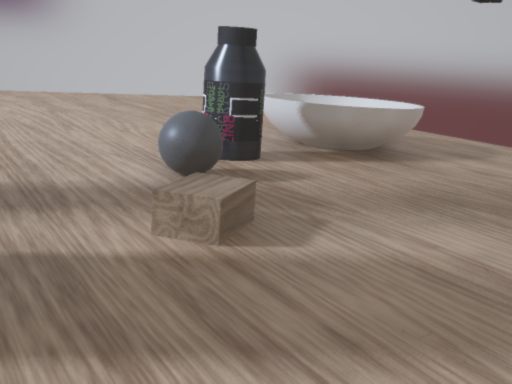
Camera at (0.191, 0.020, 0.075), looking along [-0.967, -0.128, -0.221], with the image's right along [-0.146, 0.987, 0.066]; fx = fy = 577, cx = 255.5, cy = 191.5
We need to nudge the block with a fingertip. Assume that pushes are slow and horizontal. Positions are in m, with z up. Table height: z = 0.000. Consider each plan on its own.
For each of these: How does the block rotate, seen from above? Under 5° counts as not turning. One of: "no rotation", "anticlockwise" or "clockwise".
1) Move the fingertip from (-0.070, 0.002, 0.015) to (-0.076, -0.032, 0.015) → anticlockwise
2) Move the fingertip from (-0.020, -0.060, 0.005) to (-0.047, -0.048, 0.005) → clockwise
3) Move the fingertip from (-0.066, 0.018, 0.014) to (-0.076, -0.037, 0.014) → anticlockwise
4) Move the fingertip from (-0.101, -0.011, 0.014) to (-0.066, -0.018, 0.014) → clockwise
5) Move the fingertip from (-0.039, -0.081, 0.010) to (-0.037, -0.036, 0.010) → anticlockwise
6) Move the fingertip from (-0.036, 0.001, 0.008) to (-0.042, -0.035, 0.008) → clockwise
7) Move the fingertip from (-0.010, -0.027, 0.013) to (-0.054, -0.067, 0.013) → clockwise
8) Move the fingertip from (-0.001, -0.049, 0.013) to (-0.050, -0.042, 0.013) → clockwise
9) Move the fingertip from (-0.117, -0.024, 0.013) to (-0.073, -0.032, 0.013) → no rotation
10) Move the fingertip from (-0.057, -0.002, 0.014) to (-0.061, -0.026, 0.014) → anticlockwise
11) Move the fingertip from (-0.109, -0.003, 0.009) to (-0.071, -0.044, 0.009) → anticlockwise
